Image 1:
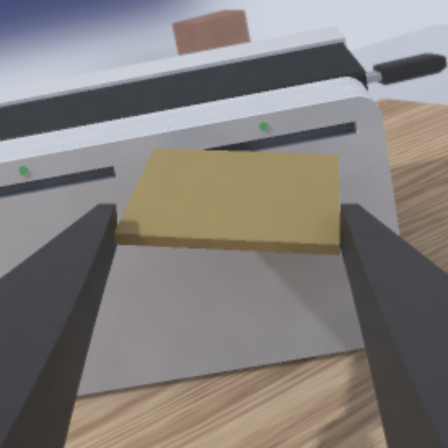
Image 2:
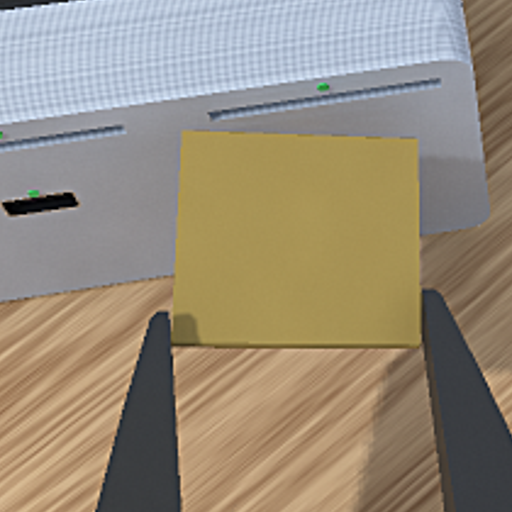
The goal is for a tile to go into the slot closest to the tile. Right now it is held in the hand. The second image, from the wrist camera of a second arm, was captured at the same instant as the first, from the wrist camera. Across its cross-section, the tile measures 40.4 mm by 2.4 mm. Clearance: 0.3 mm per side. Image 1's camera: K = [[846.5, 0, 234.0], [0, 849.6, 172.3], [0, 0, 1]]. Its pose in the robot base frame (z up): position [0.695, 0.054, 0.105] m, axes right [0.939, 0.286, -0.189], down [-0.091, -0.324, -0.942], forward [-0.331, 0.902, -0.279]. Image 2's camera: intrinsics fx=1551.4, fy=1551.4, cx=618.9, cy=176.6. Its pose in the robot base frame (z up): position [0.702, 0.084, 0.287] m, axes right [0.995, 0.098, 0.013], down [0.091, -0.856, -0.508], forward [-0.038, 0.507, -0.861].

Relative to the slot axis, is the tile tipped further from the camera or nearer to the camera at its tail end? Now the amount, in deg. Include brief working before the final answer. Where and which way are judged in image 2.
If it were straight, the tile would be seen about 57° from end-on
It's seen about 65° from end-on
Its tail end leans 65 - 57 = 8° further from the camera, so its leading end points nearer to the camera
So: further, 8°

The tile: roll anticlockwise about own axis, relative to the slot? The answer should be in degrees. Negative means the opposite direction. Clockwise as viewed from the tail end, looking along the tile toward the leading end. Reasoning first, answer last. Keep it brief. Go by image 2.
Across its leading end, its midline runs from (182, 132) to (417, 140)
Matched to the slot, that would run from (185, 141) to (417, 131)
So it's rolled about 11° clockwise
So: -11

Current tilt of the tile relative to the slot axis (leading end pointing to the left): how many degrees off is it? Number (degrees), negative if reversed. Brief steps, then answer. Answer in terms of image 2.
Leading end at (301, 136)
30 mm back along its center line: (298, 299)
If it were straight, that would be at (316, 287)
The difference has a component of 19.9 px to the left
At about 6.13 px/mm, that's 19.9 / 6.13 = 3.2 mm
Its tail end leans asin(3.2 / 30) = 6° that way, so its leading end points to the right
So: -6

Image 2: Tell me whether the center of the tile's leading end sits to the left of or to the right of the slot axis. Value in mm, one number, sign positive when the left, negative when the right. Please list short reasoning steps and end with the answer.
Leading end at (301, 136), slot at (326, 99)
Gap along the axis ≈ 7.0 mm
Pushed straight in, it lands at (298, 103)
Its miss has a component of 28.1 px to the left
Scale that way ≈ 5.73 px/mm
Offset = 28.1 / 5.73 = 4.9 mm
So: 4.9
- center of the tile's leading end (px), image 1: (245, 156)
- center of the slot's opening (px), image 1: (266, 143)
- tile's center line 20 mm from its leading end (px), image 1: (236, 197)
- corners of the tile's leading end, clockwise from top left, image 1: (154, 147), (338, 154), (338, 164), (154, 157)
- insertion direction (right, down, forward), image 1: [0.01, -0.29, 0.96]
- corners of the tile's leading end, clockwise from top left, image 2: (181, 129), (418, 137), (416, 143), (182, 135)
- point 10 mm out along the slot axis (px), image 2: (331, 146)
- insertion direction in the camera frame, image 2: [-0.19, -0.85, 0.50]
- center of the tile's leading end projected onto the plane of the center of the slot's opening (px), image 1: (245, 147)

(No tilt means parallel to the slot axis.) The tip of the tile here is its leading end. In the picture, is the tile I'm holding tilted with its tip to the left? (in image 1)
No

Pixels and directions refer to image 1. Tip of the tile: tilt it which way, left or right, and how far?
5° to the left
